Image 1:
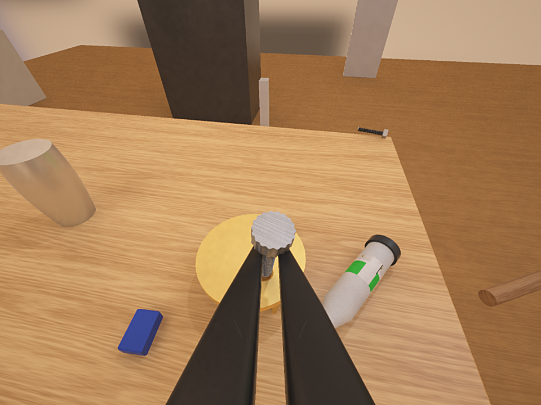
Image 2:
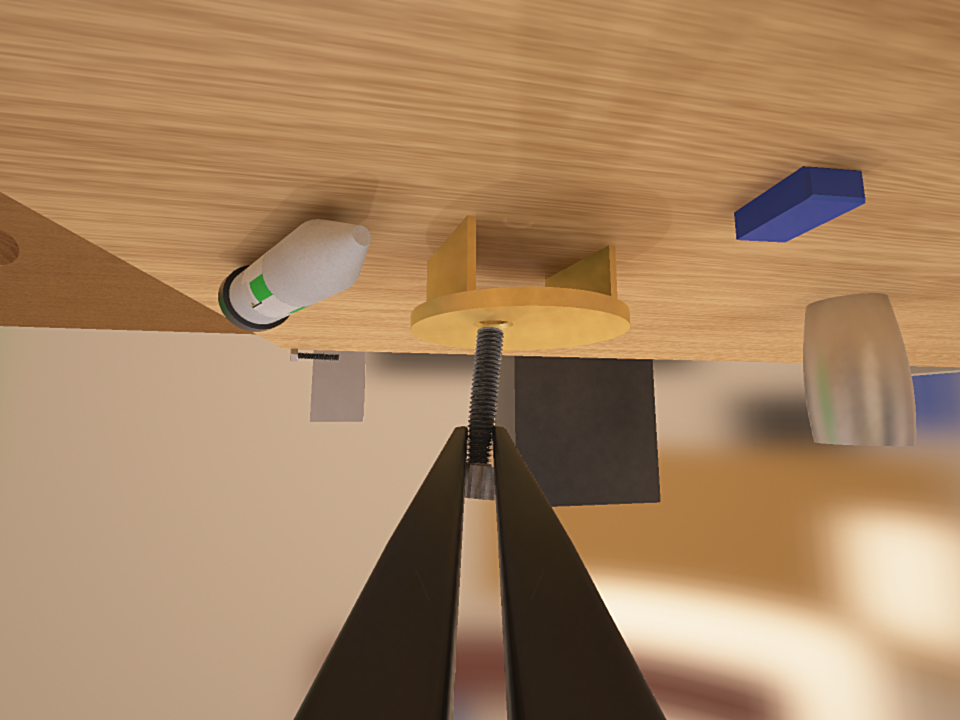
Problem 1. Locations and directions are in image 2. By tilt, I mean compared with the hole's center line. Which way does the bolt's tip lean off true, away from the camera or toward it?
Away

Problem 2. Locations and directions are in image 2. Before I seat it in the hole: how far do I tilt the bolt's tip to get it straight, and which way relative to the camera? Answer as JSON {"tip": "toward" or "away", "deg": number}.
{"tip": "toward", "deg": 7.4}

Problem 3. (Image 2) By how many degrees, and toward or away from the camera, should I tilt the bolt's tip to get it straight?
7.4 degrees, toward the camera.

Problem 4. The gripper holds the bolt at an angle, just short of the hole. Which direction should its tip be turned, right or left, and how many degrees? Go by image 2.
Left, 5.4 degrees

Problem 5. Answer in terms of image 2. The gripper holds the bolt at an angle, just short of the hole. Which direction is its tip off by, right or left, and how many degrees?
Right, 5.4 degrees

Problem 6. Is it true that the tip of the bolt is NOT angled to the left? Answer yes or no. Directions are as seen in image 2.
yes

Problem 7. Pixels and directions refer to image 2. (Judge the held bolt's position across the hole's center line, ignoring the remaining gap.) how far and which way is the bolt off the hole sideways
1 mm left
